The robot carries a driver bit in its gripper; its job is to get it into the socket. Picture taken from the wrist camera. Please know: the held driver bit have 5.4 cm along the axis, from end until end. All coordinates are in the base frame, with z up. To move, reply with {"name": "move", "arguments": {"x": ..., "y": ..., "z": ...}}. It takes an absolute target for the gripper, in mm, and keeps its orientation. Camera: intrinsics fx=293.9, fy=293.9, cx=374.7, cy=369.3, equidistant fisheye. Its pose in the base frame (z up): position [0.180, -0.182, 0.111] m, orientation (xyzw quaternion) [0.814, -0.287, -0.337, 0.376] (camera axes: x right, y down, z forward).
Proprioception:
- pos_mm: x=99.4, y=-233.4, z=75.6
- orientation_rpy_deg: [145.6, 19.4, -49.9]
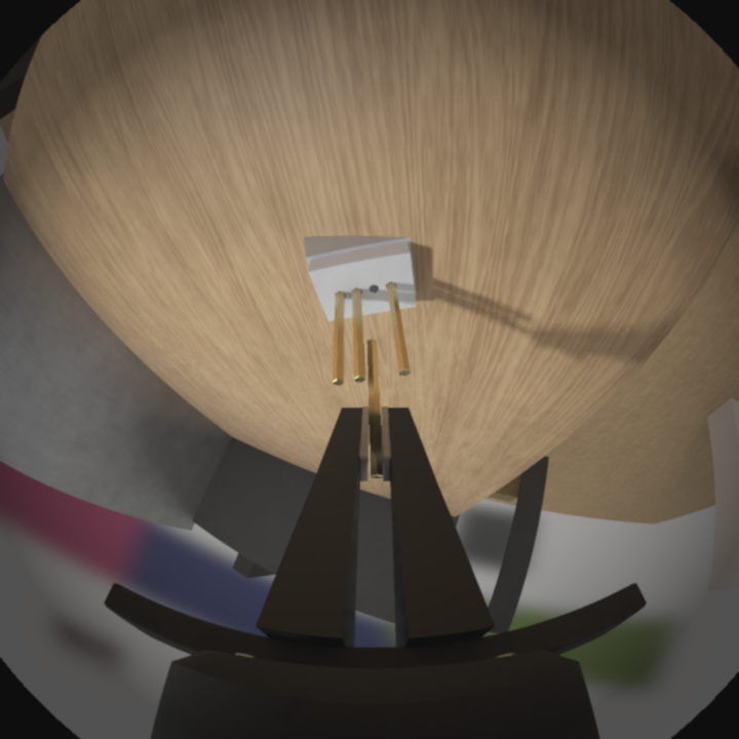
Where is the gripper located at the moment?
x=99.4, y=-233.4, z=75.6
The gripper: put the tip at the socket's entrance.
{"name": "move", "arguments": {"x": 94.9, "y": -225.4, "z": 47.7}}
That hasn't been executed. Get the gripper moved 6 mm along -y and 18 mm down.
{"name": "move", "arguments": {"x": 99.4, "y": -239.4, "z": 57.6}}
